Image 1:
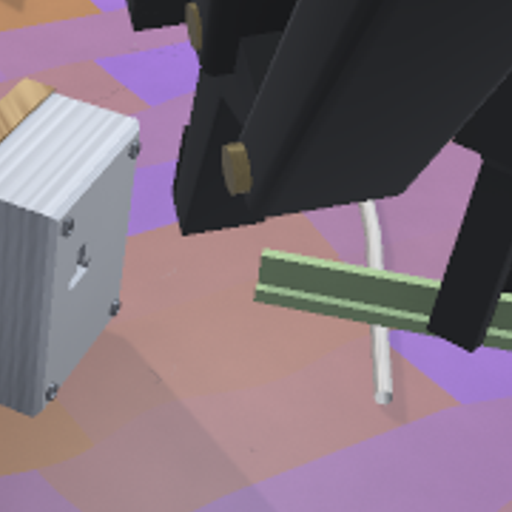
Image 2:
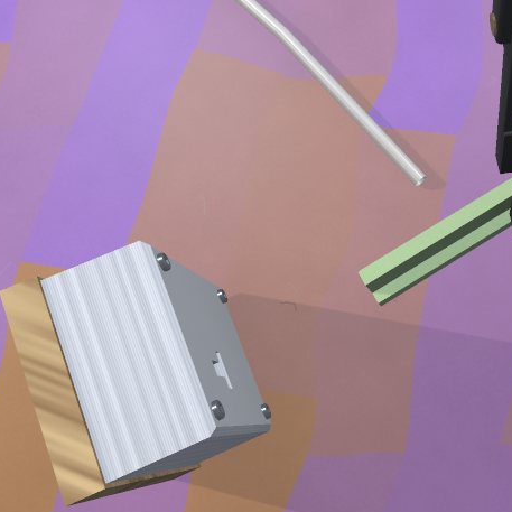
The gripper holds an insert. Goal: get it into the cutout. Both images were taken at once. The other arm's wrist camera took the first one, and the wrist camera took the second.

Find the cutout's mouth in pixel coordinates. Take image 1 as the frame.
[80, 262]

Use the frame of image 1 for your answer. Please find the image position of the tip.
[260, 272]

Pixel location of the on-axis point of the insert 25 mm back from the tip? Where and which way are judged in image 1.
[368, 292]

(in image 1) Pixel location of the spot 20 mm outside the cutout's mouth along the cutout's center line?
[155, 289]

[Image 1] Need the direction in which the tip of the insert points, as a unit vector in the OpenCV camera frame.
[-0.94, -0.17, 0.28]

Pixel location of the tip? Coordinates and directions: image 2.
[366, 284]

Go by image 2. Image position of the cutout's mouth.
[220, 369]

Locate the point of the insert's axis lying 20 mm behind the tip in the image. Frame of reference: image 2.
[433, 243]

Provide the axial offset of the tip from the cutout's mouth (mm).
43.9

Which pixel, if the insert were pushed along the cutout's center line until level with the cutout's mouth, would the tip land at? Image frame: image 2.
[201, 356]

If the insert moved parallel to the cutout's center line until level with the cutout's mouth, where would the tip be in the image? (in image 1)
[89, 213]

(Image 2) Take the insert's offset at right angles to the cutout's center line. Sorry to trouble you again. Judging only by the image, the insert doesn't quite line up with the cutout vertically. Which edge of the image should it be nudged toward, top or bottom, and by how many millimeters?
Bottom, 4.9 mm

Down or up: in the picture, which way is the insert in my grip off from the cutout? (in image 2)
up

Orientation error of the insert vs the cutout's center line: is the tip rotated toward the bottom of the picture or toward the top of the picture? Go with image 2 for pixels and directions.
Down

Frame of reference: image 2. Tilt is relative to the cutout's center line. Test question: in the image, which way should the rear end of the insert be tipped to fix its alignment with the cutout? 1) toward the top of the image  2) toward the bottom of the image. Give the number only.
2

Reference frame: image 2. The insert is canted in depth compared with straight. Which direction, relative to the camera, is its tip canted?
Away from the camera

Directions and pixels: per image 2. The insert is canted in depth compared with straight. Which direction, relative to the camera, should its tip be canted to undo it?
Toward the camera

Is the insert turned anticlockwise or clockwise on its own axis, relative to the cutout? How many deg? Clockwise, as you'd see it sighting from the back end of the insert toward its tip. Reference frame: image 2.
10 degrees clockwise

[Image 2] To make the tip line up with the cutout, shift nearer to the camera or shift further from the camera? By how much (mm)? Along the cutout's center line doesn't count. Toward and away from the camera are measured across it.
13.0 mm further

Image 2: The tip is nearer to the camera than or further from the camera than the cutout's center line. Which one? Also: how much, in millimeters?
13.0 mm nearer
